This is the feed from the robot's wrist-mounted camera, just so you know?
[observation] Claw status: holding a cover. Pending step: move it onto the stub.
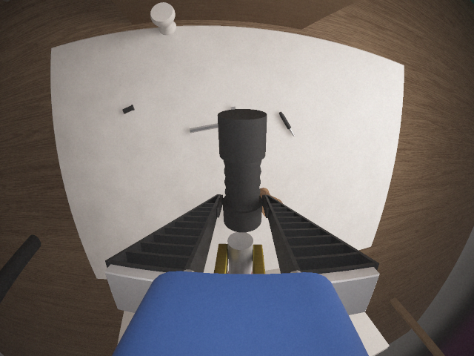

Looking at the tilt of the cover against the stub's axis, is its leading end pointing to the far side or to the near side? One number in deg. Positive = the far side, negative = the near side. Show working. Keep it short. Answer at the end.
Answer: If it were straight, the cover would be seen about 49° from end-on
It's seen about 50° from end-on
Its rear end leans 50 - 49 = 1° to the far side, so its leading end points to the near side
Answer: -1
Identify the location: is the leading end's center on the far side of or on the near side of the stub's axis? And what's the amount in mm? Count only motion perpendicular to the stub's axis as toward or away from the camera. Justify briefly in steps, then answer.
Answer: Leading end at (242, 219), stub at (240, 240)
Gap along the axis ≈ 20.1 mm
Pushed straight on, it lands at (242, 235)
Its miss has a component of 4.7 px to the far side
Scale that way ≈ 0.74 px/mm
Offset = 4.7 / 0.74 = 6.4 mm
Answer: far side, 6.4 mm
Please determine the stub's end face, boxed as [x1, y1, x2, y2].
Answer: [227, 231, 253, 249]
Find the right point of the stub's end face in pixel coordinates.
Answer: (253, 240)
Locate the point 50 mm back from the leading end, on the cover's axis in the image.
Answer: (242, 170)
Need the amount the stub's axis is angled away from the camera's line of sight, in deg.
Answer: 44°
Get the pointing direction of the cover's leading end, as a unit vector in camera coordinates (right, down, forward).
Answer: [0.01, 0.87, 0.49]
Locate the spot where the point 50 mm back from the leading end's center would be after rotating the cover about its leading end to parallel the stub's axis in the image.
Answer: (243, 170)
